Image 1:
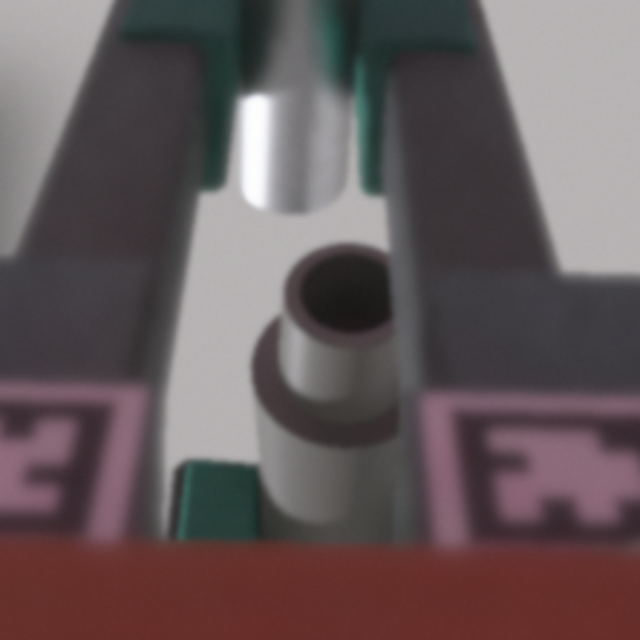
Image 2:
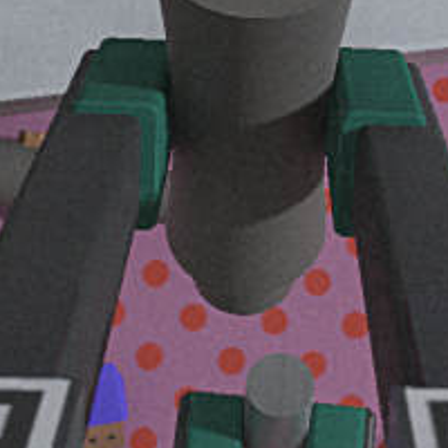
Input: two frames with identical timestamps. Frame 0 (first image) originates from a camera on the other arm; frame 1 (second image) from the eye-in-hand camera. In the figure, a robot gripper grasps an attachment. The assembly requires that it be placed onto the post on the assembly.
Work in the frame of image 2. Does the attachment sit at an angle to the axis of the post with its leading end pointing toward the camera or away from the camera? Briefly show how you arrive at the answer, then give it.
If it were straight, the attachment would be seen about 30° from end-on
It's seen about 28° from end-on
Its tail end leans 30 - 28 = 2° toward the camera, so its leading end points away from the camera
Answer: Away

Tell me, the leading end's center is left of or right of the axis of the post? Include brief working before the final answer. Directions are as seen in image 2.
Leading end at x=244, y=267, post at x=280, y=384
Gap along the axis ≈ 30.1 mm
Pushed straight on, it lands at x=240, y=349
Its miss has a component of 41.8 px left
Scale that way ≈ 5.36 px/mm
Offset = 41.8 / 5.36 = 7.8 mm
Answer: Left

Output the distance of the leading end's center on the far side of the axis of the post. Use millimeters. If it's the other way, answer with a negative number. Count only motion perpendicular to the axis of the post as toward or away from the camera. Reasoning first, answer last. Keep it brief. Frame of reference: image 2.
Image 2: leading end at x=244, y=267, post at x=280, y=384
Image 1: leading end at x=350, y=292, post at x=293, y=173
Let g be the gap along the axis, d the offset away from image 2's camera, and s the offset to the right in image 2
s ≈ -7.8 mm
In image 2 it looks 18.5 mm out along the axis: 0.43 g + 0.9 d + 0.03 s = 18.5
In image 1 it looks 15.3 mm out along the axis: 0.66 g - 0.75 d - 0.03 s = 15.3
Solving: g = 30.1 mm, d = 6.4 mm
Answer: 6.4

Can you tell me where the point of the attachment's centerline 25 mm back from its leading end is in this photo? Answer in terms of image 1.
x=341, y=409

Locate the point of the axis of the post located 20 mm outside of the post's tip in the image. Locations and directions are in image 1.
x=289, y=281

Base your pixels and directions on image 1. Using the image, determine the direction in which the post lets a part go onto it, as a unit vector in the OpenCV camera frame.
[0.07, -0.77, -0.63]

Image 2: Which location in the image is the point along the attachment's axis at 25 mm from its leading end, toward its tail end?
x=247, y=192

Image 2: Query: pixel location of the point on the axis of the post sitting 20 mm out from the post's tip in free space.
x=285, y=333

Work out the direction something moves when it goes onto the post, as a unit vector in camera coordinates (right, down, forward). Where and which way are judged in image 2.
[-0.08, 0.64, 0.76]

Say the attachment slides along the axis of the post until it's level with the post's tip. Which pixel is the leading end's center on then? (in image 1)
x=362, y=135

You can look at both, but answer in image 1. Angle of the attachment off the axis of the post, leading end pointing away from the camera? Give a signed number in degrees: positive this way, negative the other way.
2
